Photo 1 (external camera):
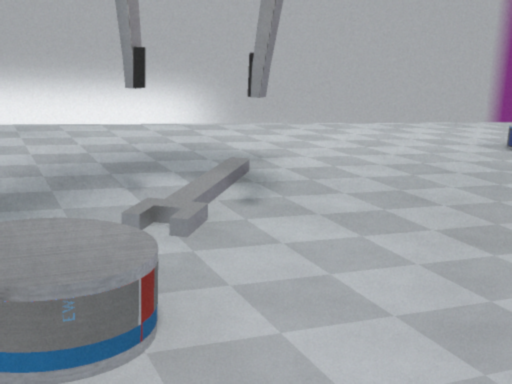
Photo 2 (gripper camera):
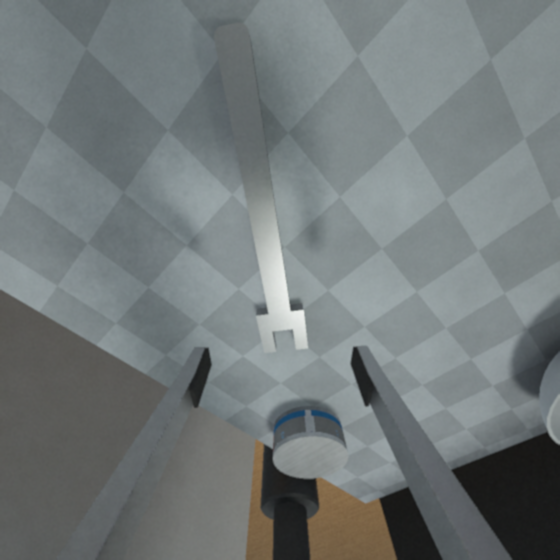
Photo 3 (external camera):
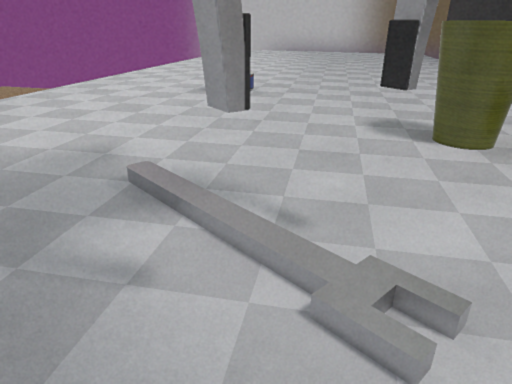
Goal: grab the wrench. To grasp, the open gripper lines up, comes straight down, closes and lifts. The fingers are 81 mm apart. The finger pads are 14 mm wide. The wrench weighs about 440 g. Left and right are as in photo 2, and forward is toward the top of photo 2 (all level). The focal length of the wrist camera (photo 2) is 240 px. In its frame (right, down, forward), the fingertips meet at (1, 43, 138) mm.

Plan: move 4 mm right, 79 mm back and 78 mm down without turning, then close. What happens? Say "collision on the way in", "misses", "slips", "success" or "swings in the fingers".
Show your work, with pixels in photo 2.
Open fingertips: (243, 357) and (323, 356)
Their height above the table: 4 mm
Way in: clear.
Between the pads: nothing. They close 6 mm to the side of it.
Answer: misses
